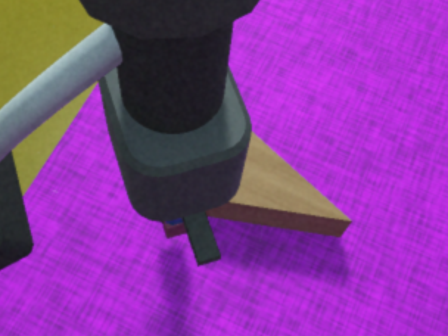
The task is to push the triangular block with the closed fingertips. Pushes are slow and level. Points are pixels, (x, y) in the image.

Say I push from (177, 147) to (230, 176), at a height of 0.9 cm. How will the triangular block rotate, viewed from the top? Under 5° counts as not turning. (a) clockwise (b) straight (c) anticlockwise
b
